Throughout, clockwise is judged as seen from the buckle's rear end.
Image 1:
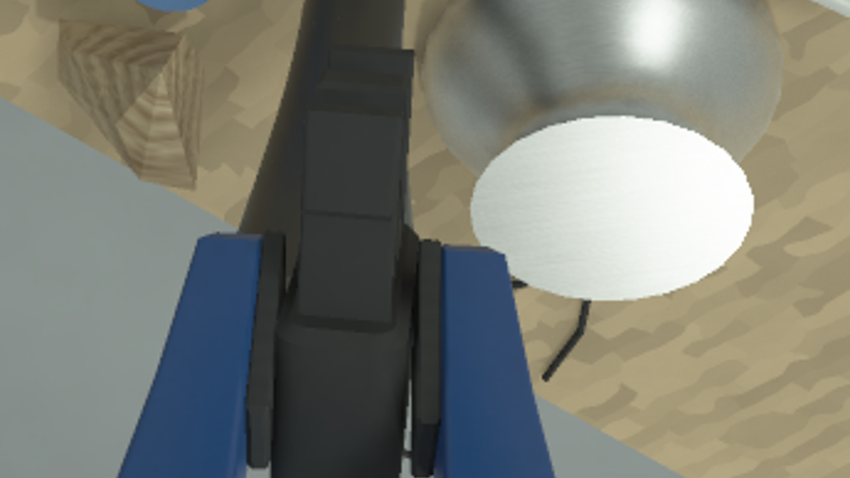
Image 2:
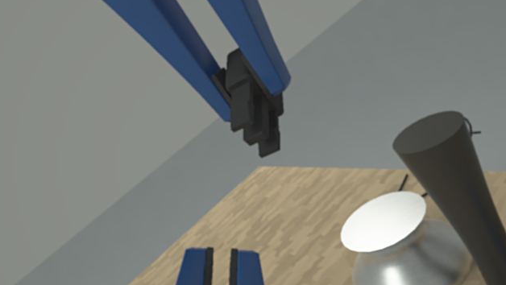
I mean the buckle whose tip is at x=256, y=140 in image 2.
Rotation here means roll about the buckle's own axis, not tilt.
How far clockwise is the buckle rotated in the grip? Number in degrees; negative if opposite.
-4
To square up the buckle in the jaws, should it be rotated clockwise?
yes
